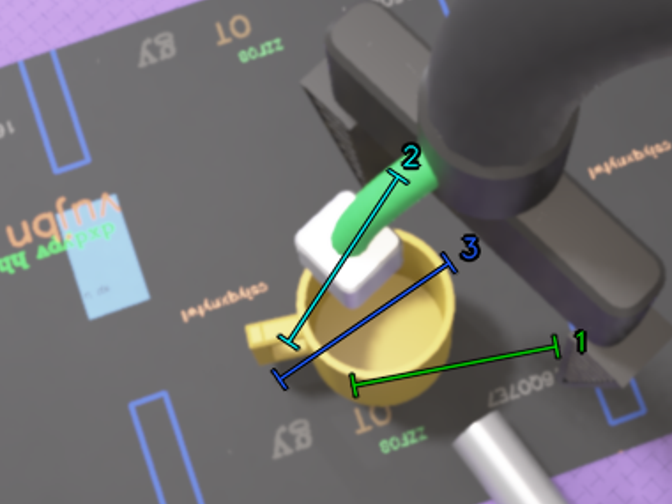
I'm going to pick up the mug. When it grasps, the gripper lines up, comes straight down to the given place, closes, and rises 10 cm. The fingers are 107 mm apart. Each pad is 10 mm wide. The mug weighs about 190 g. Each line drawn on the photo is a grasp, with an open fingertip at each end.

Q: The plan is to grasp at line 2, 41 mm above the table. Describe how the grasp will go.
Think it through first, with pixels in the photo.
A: Open fingertips: (288, 342) and (398, 176)
Way in: a finger hits the mug at (275, 327).
Answer: A finger hits the mug on the way in.
